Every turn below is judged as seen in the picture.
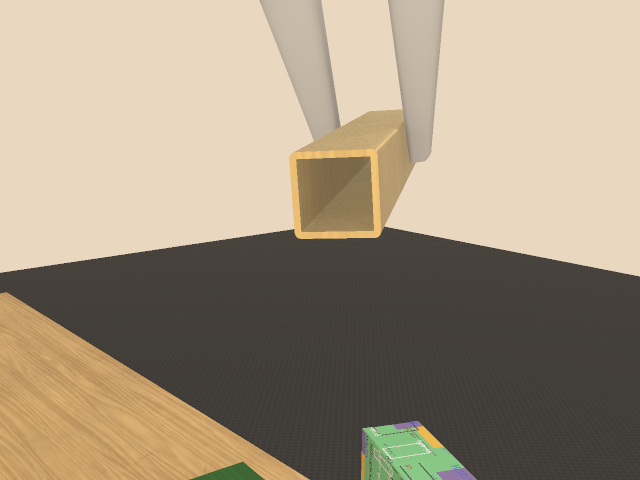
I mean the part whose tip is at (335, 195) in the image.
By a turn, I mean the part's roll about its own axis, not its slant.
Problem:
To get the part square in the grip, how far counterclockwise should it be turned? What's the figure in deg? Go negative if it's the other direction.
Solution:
5.6
